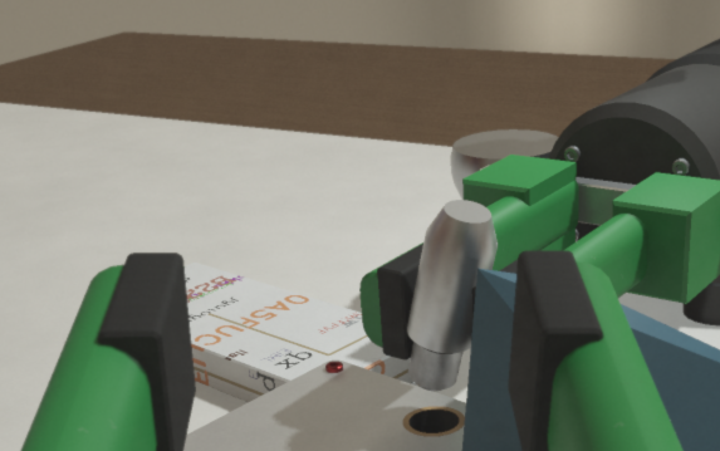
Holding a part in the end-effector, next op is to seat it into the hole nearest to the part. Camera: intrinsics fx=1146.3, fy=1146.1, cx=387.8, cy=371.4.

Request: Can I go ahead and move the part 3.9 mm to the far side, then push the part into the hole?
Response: Not yet. That move goes the wrong way. Swing the part's top 12° left and 9° to the far side, pivoting on its tip. Move the part 3.9 mm to the near side. Then push it straight in.
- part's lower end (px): (431, 380)
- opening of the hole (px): (434, 421)
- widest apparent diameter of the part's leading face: 34 px
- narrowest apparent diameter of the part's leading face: 20 px
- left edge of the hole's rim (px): (408, 422)
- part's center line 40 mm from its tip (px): (461, 238)
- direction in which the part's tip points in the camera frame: [-0.15, 0.81, 0.57]

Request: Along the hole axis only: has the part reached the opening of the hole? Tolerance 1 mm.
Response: no
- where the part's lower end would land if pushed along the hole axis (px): (432, 413)
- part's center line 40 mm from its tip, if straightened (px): (423, 225)
